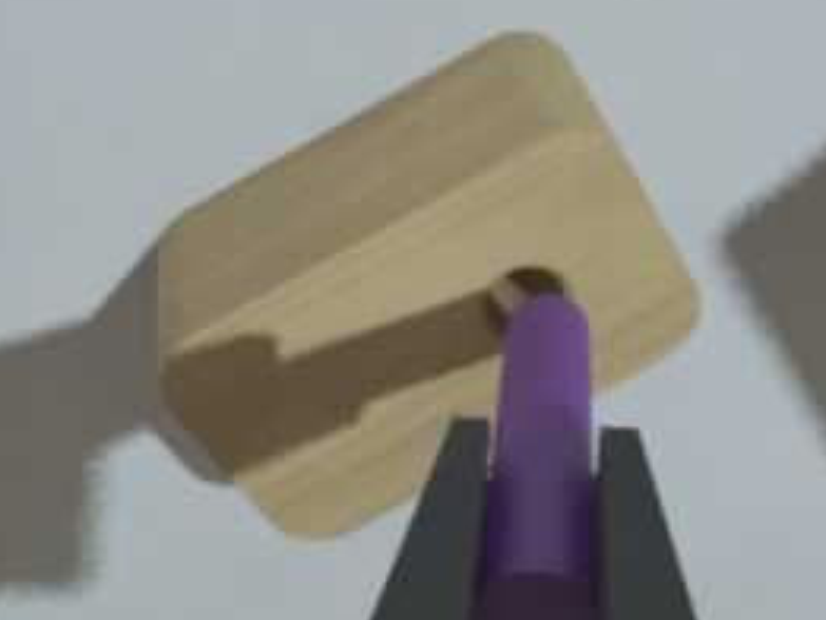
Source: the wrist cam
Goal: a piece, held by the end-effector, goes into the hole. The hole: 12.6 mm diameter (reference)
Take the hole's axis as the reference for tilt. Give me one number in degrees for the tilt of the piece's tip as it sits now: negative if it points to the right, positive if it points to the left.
-9°

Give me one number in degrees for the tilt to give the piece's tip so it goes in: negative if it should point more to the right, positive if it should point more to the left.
+9°

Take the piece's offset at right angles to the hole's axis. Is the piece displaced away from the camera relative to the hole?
No

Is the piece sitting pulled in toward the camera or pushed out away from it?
Pulled in toward the camera, 3.3 mm.

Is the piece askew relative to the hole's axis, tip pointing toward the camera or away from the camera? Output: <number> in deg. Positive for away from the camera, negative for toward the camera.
19

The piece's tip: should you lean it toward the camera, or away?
toward

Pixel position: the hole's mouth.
(526, 305)

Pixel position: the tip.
(548, 333)

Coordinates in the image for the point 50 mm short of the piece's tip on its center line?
(540, 495)

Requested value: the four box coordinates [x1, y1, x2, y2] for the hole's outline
[485, 270, 566, 339]

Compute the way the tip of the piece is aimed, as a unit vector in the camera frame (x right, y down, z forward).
[-0.01, -0.26, 0.97]

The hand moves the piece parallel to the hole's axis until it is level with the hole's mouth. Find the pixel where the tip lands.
(529, 285)

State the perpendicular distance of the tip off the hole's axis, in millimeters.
3.7 mm
